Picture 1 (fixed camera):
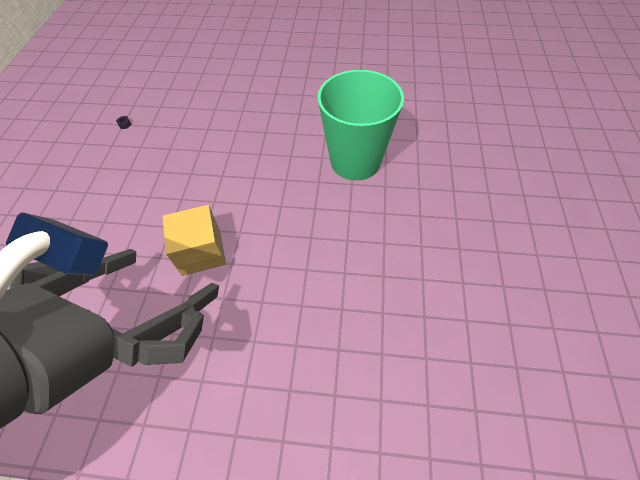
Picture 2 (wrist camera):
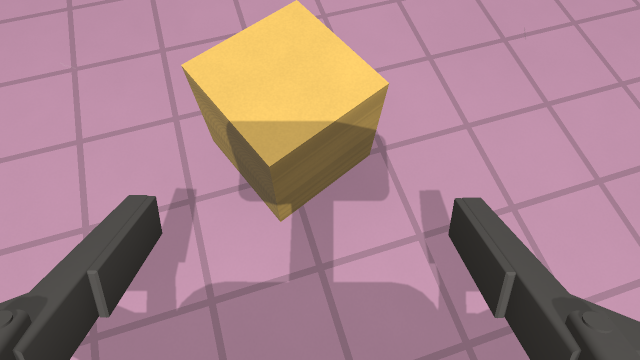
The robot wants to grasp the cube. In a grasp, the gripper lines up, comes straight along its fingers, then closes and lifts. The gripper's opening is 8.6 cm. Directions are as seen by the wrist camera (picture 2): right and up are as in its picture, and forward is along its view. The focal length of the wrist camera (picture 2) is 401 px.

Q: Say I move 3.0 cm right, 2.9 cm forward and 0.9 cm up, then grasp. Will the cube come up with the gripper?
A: No

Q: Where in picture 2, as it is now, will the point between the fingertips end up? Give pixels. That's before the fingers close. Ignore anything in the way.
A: [391, 182]
